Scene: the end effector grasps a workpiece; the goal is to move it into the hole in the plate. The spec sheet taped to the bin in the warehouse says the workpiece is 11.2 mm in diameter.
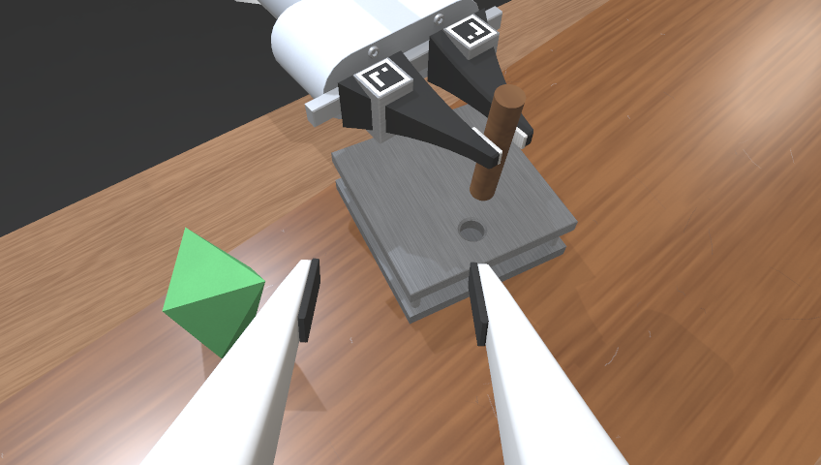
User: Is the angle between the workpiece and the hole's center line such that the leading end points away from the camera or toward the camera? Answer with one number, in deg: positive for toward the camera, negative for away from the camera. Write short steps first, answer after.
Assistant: Leading end at [482, 190]
50 mm back along its center line: [504, 113]
If it were straight, that would be at [498, 107]
The difference has a component of 5.1 px toward the camera
At about 1.95 px/mm, that's 5.1 / 1.95 = 2.6 mm
Its back end leans asin(2.6 / 50) = 3° that way, so its leading end points away from the camera
Answer: -3
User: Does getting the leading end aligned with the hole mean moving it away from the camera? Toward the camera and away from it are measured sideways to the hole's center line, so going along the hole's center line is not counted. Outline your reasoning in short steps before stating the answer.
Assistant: Leading end at [482, 190], hole at [472, 229]
Gap along the axis ≈ 22.0 mm
Pushed straight in, it lands at [476, 218]
Its miss has a component of 11.3 px away from the camera
Scale that way ≈ 1.75 px/mm
Offset = 11.3 / 1.75 = 6.5 mm
Answer: No
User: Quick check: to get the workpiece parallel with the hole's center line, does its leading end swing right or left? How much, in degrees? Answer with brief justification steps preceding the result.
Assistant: Leading end at [482, 190]
50 mm back along its center line: [504, 113]
If it were straight, that would be at [498, 107]
The difference has a component of 7.7 px right
At about 2.75 px/mm, that's 7.7 / 2.75 = 2.8 mm
Its back end leans asin(2.8 / 50) = 3° that way, so its leading end points left
Answer: 3° right
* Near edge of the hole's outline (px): [470, 239]
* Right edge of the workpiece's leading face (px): [494, 192]
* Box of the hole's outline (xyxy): [460, 219, 484, 239]
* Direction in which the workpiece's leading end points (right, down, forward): [-0.06, 0.49, 0.87]
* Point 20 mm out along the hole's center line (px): [477, 204]
